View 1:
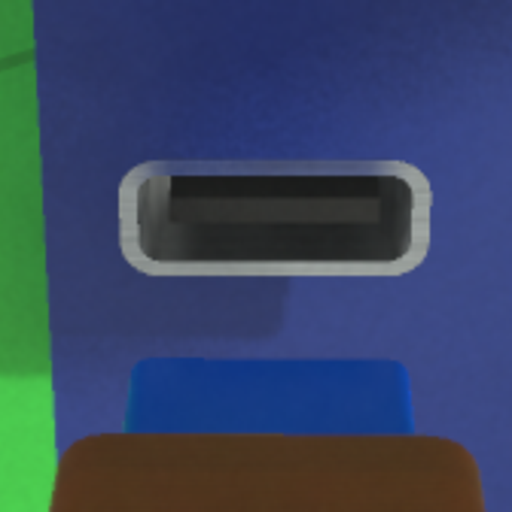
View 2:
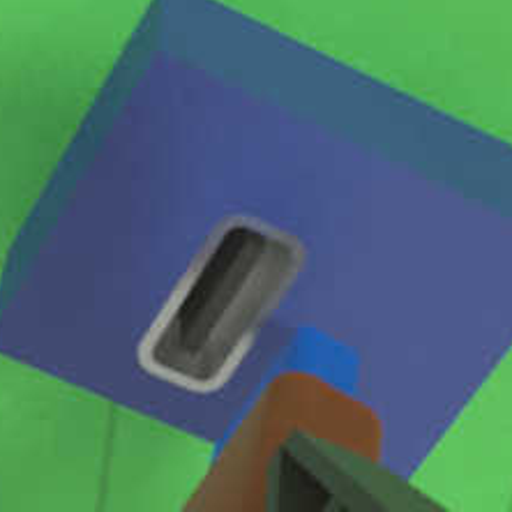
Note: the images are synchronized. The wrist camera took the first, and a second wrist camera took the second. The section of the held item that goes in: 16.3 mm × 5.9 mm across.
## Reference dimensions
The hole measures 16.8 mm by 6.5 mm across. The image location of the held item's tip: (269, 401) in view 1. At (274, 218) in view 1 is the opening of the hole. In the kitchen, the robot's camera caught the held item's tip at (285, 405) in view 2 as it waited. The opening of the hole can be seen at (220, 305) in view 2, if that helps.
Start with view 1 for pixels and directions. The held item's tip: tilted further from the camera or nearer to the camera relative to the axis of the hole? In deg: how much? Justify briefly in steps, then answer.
If it were straight, the held item would be seen about 42° from end-on
It's seen about 32° from end-on
Its tail end leans 42 - 32 = 10° nearer to the camera, so its tip points further from the camera
Answer: Further, 10 deg
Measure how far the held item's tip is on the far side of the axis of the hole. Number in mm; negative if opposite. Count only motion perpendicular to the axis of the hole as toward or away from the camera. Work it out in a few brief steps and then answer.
View 1: tip at (269, 401), hole at (274, 218)
View 2: tip at (285, 405), hole at (220, 305)
Let g be the gap along the axis, d the offset away from view 1's camera, and s the offset to the right in view 1
s ≈ -0.4 mm
In view 1 it looks 10.5 mm out along the axis: 0.61 g + 0.79 d = 10.5
In view 2 it looks 5.5 mm across the axis (right is positive): 0.89 d + 0.45 s = 5.5
Solving: g = 8.9 mm, d = 6.4 mm
Answer: +6.4
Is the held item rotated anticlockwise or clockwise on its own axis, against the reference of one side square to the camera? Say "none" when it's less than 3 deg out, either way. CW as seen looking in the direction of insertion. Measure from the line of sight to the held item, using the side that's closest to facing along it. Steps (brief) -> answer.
Across its tip, its midline runs from (131, 400) to (408, 403)
Square to the camera, that would run from (131, 399) to (408, 404)
So it's rolled about 1° anticlockwise
Answer: none
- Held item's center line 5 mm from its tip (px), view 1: (268, 451)
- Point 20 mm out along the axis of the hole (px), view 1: (276, 457)
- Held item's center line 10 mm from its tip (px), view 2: (268, 486)
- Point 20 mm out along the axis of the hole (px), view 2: (217, 473)
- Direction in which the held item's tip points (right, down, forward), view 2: [0.17, -0.31, 0.93]
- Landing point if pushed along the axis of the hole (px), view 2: (282, 336)
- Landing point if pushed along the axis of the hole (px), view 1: (269, 301)
